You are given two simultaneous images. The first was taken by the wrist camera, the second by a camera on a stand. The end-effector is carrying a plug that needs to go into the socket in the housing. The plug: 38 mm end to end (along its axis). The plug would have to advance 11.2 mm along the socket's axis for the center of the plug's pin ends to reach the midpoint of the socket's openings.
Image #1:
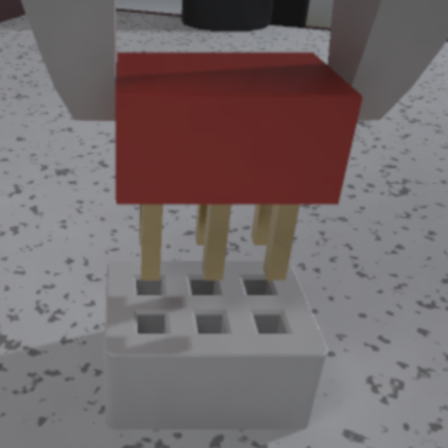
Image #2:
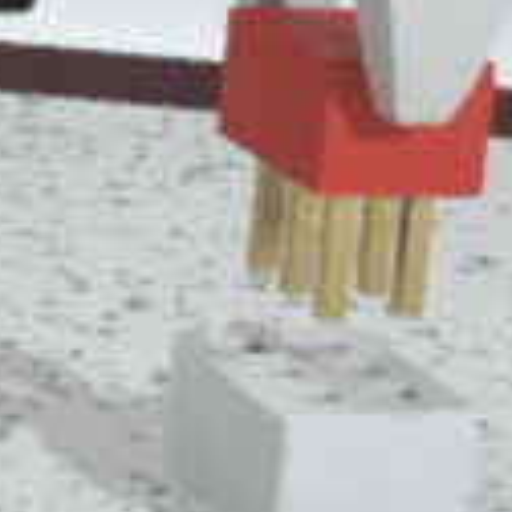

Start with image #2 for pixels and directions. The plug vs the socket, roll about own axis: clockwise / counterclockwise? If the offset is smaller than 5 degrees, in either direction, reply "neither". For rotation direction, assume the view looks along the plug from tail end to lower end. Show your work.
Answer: Across its lower end, its midline runs from [283, 294] to [381, 292]
Matched to the socket, that would run from [283, 294] to [381, 292]
So it's rolled about 0°
Answer: neither
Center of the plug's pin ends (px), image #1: [208, 256]
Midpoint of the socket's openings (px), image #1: [207, 302]
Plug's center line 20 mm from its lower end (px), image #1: [216, 167]
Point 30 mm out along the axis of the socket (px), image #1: [219, 175]
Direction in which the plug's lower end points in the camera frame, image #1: [0.00, 0.86, 0.51]
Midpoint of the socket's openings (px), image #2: [322, 368]
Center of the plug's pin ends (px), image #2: [332, 293]
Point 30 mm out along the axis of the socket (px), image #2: [341, 167]
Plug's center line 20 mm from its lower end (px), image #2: [346, 158]
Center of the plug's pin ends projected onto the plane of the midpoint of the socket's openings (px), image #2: [325, 367]
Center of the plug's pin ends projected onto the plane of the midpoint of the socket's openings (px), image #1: [203, 299]
